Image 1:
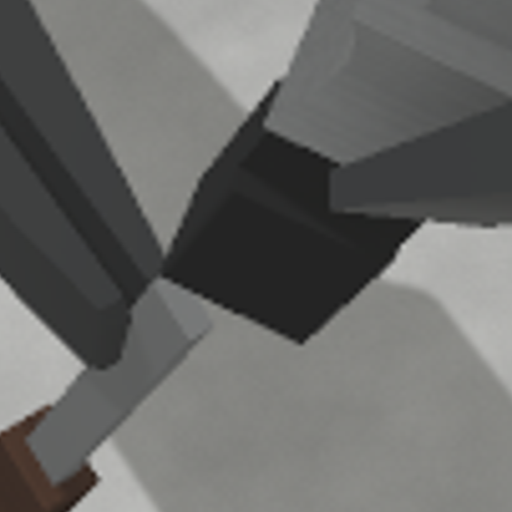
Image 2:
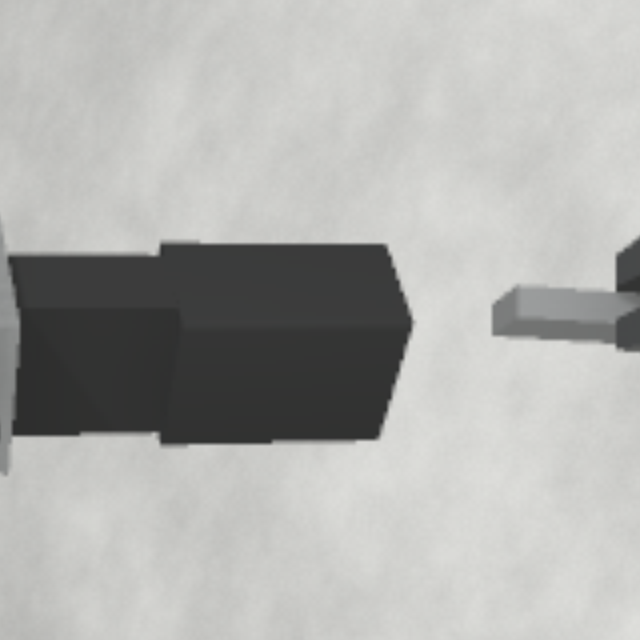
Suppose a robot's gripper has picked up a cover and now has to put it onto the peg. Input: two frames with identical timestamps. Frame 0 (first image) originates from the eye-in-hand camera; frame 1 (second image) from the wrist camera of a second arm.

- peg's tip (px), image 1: [183, 303]
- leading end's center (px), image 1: [252, 260]
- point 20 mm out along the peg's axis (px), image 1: [240, 239]
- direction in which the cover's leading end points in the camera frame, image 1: [-0.13, 0.18, 0.98]
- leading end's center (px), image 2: [382, 343]
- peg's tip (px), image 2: [504, 310]
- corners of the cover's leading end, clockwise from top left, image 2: [386, 239], [415, 322], [379, 444], [352, 362]
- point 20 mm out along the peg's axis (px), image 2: [294, 297]
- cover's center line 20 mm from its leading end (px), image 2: [169, 346]
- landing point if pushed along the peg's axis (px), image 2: [500, 350]
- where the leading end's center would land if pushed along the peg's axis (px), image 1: [220, 295]

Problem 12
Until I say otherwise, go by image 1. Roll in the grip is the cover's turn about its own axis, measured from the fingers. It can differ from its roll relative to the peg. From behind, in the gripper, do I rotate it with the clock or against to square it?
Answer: against

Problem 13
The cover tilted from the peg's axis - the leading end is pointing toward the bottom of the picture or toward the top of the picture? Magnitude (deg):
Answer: 3° down

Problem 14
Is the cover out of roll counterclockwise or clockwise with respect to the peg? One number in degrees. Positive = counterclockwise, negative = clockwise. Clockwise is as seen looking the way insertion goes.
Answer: +34

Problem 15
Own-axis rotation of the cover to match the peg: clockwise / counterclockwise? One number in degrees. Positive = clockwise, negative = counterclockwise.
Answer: +34

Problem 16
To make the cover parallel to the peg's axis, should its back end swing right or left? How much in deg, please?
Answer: 3° left

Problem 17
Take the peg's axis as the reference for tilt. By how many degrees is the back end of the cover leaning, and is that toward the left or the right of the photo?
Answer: 3°, toward the right.

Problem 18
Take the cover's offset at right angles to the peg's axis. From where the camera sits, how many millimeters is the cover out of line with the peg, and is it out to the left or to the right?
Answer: 3.5 mm, to the right

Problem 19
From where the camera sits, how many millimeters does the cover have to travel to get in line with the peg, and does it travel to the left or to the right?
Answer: 3.5 mm, to the left

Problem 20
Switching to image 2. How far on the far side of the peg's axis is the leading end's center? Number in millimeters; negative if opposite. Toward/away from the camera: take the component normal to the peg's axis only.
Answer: +0.1
